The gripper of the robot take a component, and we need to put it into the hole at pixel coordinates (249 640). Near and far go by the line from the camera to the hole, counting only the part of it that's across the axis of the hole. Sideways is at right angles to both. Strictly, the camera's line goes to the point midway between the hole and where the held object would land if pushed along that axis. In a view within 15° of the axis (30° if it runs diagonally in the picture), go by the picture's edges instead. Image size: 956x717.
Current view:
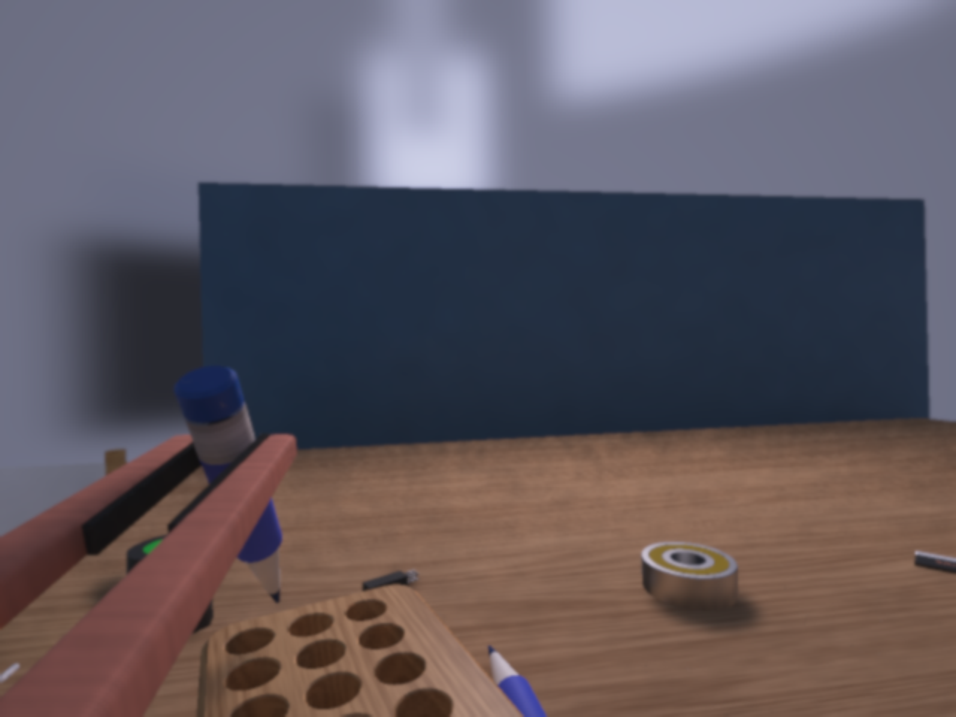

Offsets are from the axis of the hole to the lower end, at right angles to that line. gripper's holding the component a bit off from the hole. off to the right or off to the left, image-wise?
to the right
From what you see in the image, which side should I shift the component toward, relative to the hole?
The left
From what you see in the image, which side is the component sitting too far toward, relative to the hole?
The right
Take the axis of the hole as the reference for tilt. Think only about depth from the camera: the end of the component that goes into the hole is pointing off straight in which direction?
Away from the camera
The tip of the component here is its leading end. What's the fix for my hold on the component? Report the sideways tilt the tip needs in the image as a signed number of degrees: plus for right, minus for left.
-10.2°
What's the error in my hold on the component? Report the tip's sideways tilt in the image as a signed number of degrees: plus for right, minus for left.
10.2°
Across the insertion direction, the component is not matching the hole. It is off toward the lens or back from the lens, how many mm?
Back from the lens, 6.1 mm.
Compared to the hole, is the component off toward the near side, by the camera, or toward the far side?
Toward the far side, 6.1 mm.
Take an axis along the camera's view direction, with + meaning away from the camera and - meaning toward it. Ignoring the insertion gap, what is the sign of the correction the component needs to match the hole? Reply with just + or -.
-
